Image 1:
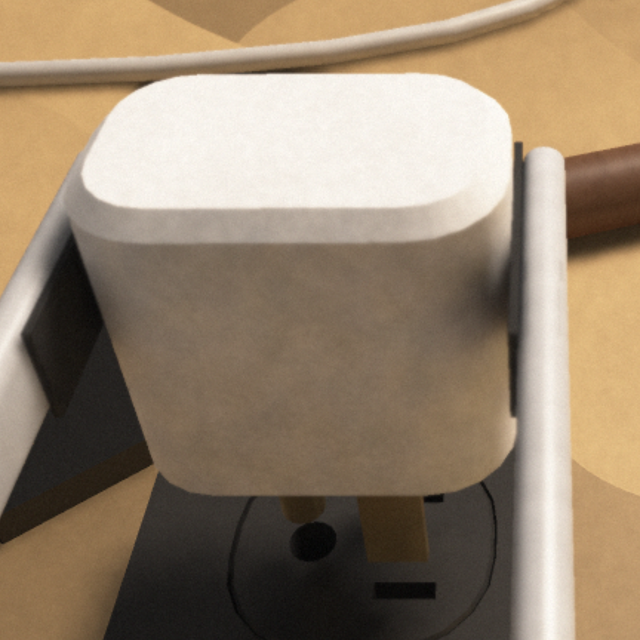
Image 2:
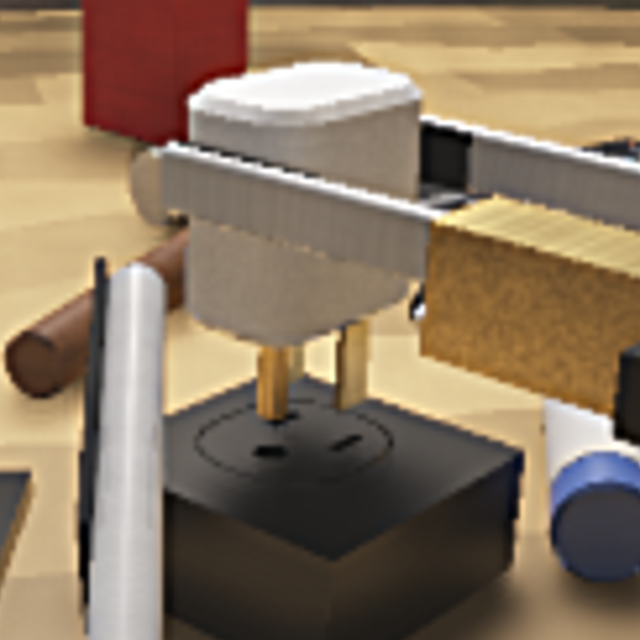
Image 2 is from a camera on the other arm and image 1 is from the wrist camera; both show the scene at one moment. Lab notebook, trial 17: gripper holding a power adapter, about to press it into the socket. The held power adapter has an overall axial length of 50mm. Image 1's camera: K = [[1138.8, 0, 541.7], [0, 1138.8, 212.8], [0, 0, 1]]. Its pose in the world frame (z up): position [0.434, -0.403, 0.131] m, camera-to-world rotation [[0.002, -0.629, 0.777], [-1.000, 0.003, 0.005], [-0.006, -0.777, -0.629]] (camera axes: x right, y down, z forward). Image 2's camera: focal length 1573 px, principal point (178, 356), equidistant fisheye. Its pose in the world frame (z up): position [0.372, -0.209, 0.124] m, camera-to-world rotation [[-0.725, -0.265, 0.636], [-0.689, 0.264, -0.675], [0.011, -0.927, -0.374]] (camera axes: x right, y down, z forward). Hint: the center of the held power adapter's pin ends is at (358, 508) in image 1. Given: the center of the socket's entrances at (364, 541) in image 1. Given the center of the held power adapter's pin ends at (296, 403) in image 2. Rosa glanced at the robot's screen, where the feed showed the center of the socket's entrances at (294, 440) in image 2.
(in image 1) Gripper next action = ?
It's lined up and straight, so push it straight in.
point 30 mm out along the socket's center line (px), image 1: (332, 356)
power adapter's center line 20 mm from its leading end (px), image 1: (336, 384)
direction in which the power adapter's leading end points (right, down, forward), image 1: [0.01, 0.78, 0.63]
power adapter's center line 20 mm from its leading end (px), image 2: (302, 281)
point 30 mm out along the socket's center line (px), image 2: (302, 257)
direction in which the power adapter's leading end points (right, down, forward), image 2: [-0.01, 0.93, 0.38]
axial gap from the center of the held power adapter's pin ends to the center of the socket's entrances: 6.3 mm
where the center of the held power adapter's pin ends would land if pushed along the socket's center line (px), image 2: (295, 441)
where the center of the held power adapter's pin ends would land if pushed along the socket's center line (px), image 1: (364, 542)
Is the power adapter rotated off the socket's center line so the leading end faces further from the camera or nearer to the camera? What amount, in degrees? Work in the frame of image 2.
0°
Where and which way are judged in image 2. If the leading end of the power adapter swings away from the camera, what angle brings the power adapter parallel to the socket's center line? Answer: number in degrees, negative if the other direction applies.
0
